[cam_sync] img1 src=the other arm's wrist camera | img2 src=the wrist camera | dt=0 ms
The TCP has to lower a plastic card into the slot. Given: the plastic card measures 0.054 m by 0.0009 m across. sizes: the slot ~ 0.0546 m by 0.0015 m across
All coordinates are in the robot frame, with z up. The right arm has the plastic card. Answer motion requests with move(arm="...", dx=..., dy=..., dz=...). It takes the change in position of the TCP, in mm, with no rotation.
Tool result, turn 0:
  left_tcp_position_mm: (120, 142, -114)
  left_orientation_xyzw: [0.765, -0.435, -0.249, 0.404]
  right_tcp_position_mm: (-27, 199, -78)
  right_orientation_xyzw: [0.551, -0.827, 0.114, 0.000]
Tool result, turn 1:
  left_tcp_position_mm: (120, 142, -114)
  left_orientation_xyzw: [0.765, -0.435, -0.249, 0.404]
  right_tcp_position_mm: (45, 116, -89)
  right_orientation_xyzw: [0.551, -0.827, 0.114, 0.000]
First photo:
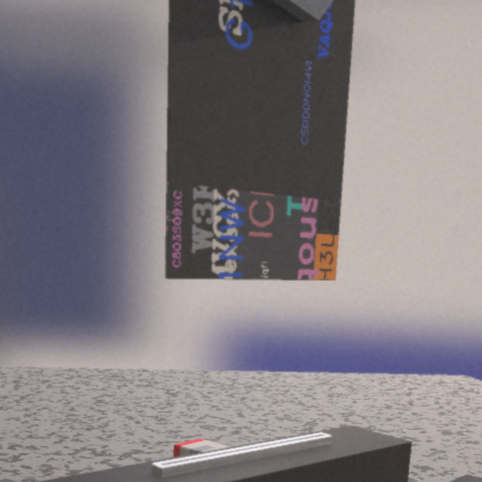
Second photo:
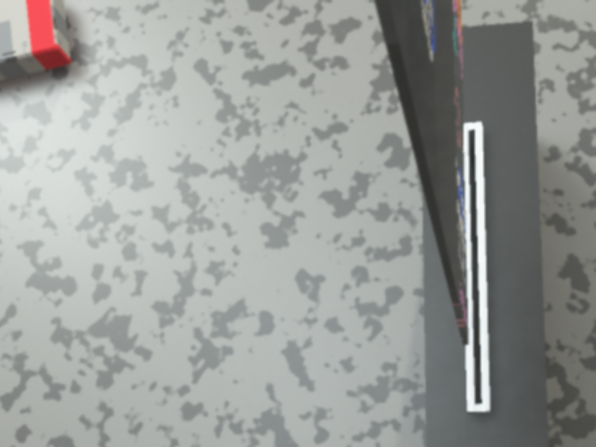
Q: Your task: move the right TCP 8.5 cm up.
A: move(arm="right", dx=0, dy=0, dz=85)
